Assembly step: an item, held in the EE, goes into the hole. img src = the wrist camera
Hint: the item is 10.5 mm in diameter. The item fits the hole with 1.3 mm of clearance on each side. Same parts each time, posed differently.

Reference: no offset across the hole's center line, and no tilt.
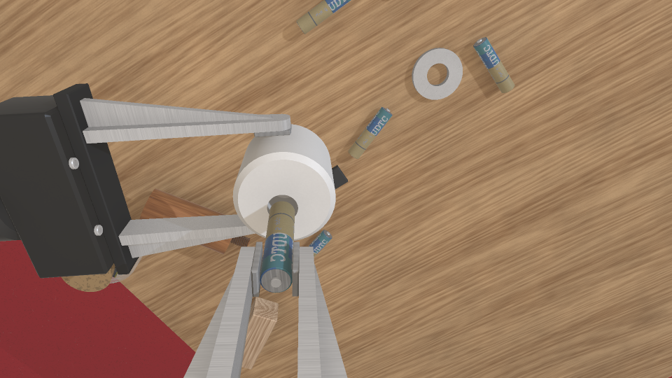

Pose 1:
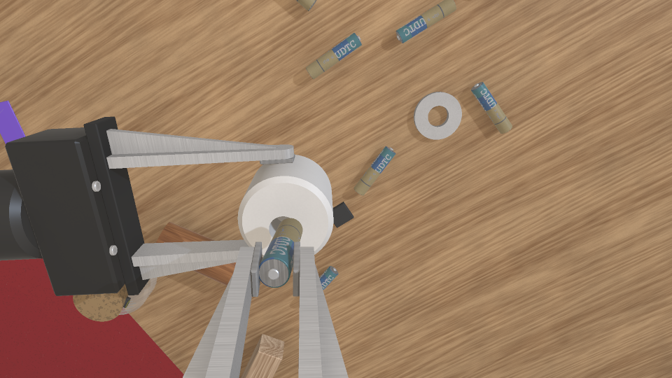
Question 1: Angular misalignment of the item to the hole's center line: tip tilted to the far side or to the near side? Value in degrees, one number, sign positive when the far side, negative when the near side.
7
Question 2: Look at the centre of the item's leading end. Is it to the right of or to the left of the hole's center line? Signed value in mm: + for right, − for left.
3.0
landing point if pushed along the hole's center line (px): [292, 219]

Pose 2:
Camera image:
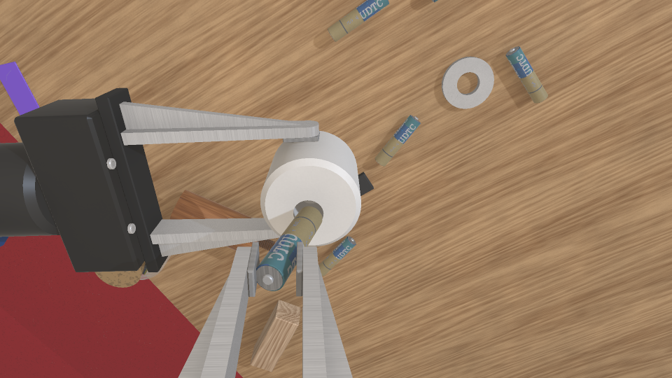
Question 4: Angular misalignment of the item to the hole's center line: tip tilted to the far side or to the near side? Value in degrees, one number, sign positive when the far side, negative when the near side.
1
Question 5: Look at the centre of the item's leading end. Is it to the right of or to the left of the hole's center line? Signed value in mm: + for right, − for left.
1.1
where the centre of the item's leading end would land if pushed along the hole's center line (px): [311, 211]

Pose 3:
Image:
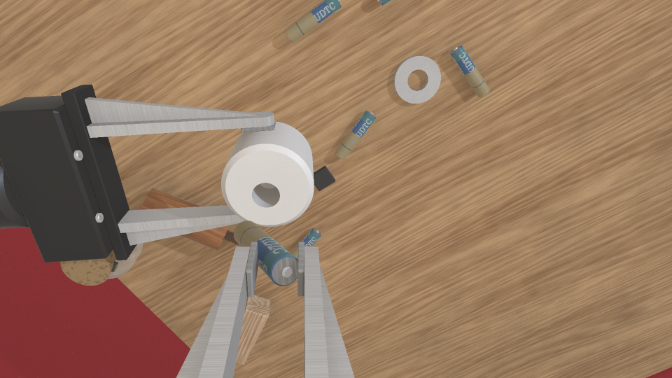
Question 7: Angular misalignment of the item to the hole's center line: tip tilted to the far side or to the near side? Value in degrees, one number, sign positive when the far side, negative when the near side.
19
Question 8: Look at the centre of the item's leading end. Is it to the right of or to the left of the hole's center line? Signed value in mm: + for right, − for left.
-5.1
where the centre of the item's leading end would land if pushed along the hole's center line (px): [253, 202]

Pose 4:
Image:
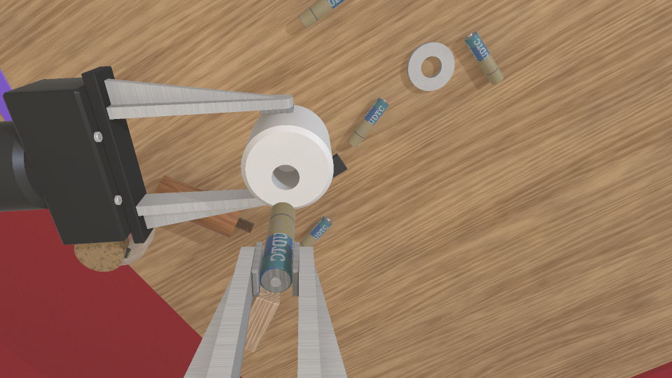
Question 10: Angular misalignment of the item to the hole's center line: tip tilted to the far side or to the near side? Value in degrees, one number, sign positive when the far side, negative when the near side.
0
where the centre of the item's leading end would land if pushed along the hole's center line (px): [285, 186]

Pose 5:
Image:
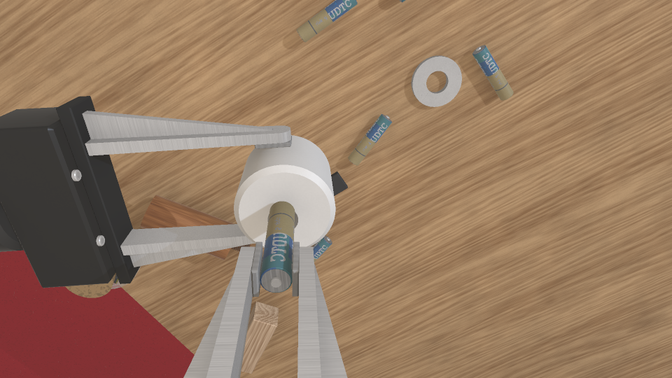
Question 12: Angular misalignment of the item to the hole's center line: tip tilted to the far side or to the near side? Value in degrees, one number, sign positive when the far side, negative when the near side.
0
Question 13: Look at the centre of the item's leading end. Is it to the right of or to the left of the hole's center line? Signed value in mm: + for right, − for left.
-0.6
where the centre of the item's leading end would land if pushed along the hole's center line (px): [282, 209]

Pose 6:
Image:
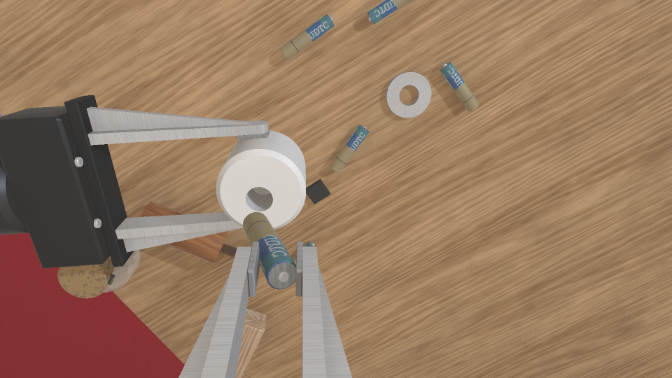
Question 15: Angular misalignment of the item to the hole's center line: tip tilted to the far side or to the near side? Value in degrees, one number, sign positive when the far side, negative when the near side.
8
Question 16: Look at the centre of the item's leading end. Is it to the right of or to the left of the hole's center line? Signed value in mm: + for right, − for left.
0.7
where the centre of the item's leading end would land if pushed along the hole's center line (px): [261, 195]

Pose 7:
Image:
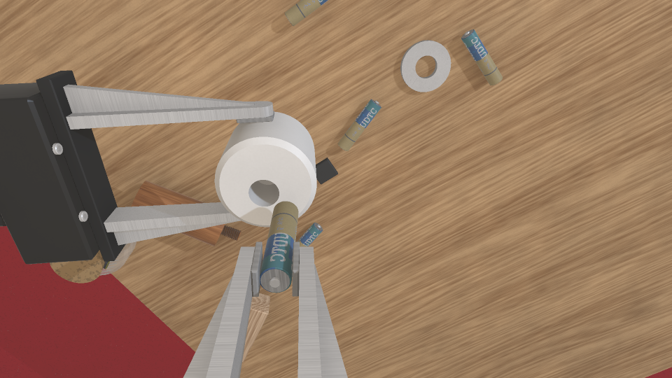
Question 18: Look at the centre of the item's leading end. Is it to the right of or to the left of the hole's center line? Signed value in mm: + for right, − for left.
10.1
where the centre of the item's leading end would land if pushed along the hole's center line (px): [286, 202]
